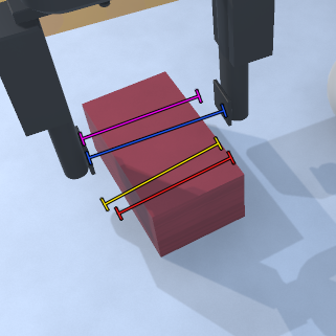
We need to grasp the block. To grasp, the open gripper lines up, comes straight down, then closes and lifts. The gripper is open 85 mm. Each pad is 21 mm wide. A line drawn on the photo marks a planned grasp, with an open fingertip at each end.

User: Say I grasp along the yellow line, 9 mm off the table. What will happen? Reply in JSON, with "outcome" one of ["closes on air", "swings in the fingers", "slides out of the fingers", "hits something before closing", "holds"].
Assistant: {"outcome": "holds"}
